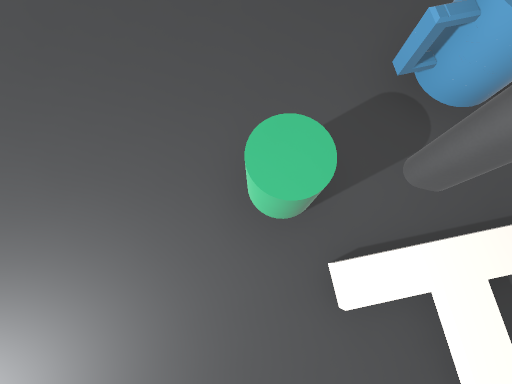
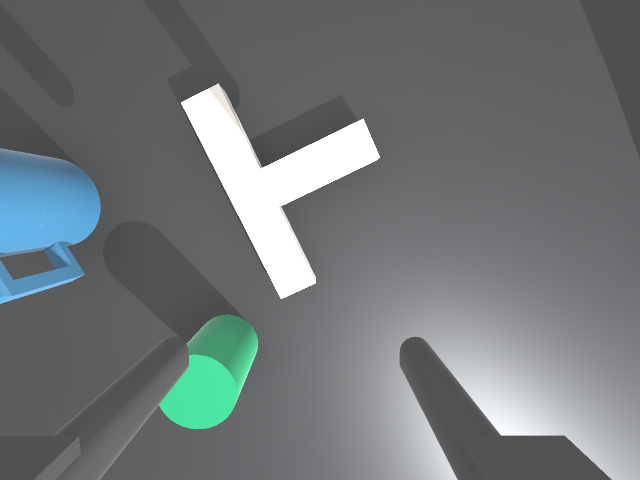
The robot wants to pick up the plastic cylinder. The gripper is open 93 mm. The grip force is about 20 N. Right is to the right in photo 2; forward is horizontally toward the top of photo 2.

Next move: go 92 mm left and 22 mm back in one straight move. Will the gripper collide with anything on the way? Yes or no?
No
